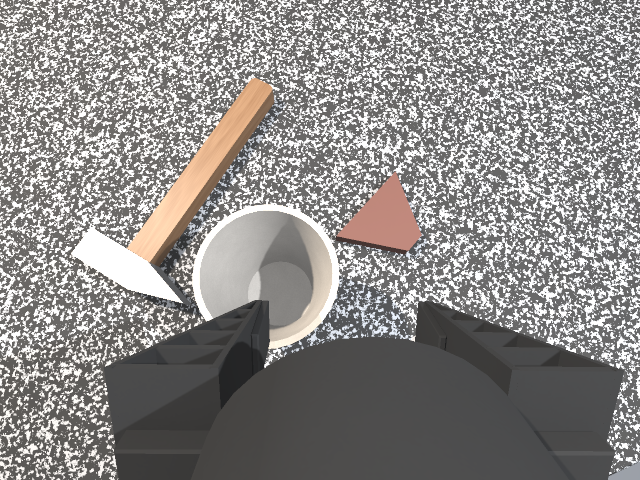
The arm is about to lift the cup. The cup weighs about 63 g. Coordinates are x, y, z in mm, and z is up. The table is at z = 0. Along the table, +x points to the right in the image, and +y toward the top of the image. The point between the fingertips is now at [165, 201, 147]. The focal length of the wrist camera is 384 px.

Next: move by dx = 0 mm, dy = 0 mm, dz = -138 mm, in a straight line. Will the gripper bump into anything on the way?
Yes.

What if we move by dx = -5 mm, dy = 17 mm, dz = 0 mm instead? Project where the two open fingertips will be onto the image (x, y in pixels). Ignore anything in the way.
[256, 274] and [398, 275]

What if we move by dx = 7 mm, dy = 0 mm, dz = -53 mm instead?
[296, 327] and [403, 328]
